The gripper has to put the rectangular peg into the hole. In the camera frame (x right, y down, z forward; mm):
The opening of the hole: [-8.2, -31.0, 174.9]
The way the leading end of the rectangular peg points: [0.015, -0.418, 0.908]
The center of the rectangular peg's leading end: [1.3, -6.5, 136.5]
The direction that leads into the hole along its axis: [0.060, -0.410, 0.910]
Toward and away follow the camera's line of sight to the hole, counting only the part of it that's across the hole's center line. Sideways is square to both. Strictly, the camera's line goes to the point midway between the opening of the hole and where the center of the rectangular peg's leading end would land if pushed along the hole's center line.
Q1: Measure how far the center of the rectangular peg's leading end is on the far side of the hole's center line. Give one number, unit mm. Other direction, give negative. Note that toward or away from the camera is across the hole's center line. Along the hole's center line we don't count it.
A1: 3.2
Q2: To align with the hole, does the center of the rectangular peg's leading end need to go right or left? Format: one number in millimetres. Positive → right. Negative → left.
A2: -13.5
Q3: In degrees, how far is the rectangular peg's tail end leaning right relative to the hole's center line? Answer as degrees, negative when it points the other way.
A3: 2.7
